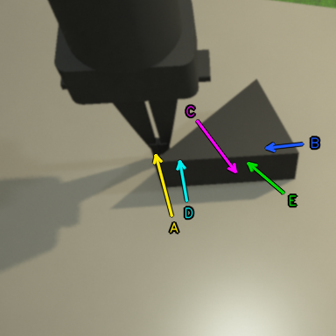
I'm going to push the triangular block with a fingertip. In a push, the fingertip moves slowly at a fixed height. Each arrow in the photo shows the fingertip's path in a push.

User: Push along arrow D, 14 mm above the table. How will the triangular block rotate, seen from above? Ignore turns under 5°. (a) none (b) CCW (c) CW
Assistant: c
